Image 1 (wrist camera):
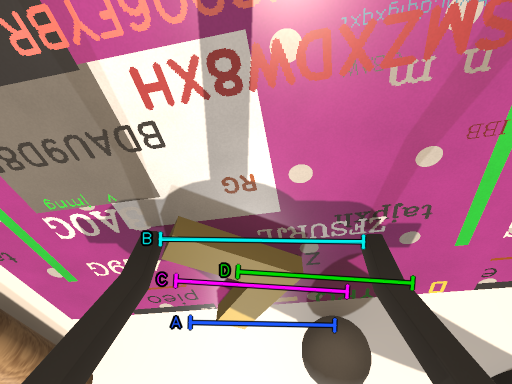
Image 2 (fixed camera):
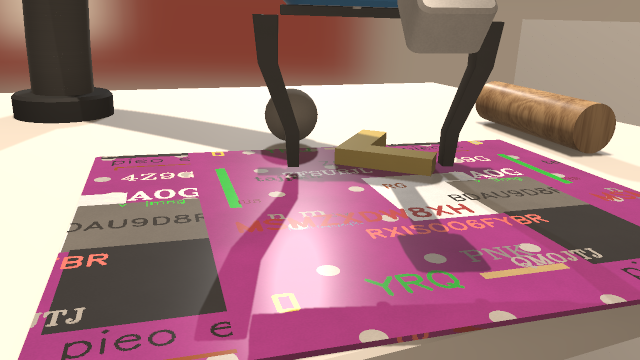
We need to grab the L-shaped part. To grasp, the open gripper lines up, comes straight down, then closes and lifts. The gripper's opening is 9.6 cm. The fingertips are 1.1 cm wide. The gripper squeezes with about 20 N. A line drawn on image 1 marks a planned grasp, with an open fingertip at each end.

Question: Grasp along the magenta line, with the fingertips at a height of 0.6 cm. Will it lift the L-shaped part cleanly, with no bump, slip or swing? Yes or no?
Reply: Yes

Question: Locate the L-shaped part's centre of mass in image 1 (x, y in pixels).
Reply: [241, 277]
